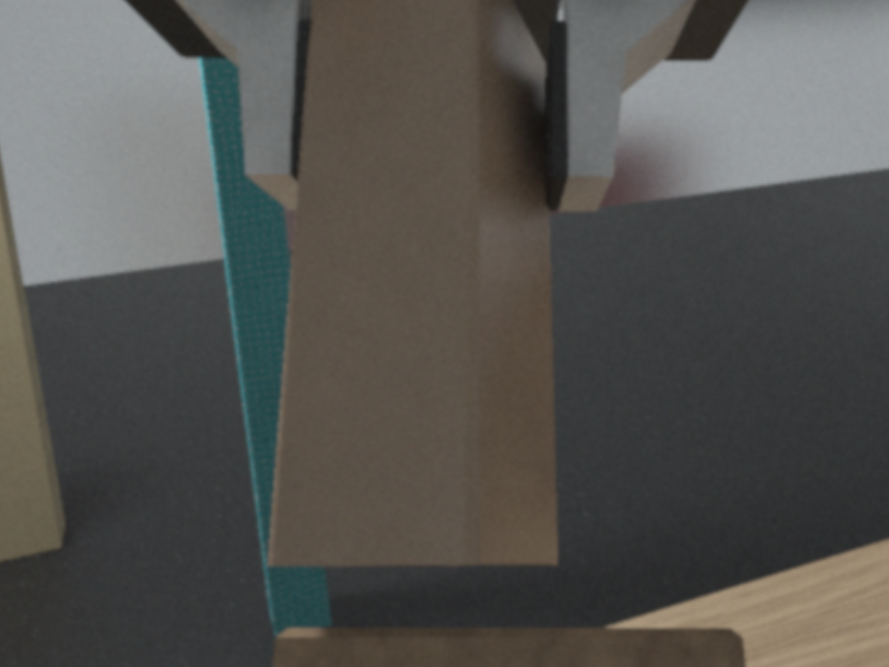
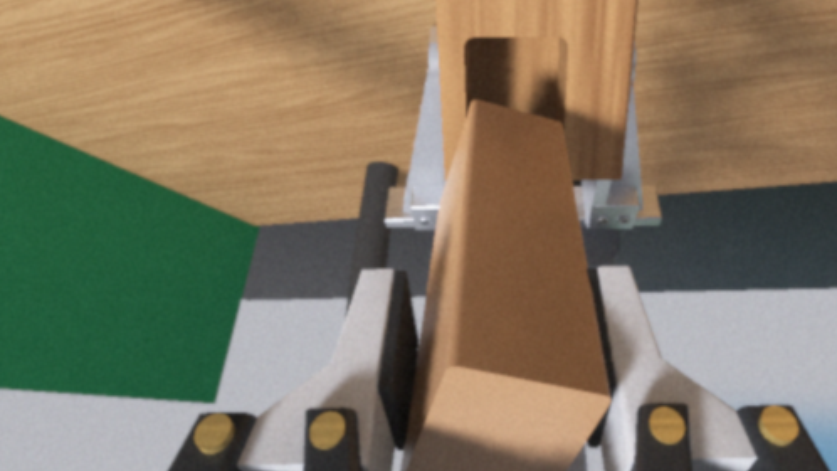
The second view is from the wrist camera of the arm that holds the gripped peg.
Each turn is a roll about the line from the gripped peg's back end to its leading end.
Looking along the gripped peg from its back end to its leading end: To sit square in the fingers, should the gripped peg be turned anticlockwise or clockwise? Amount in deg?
anticlockwise, 17.1°
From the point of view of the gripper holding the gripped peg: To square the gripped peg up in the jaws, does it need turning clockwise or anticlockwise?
anticlockwise
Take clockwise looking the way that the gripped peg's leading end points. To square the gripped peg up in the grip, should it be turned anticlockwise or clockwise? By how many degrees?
anticlockwise, 17.1°
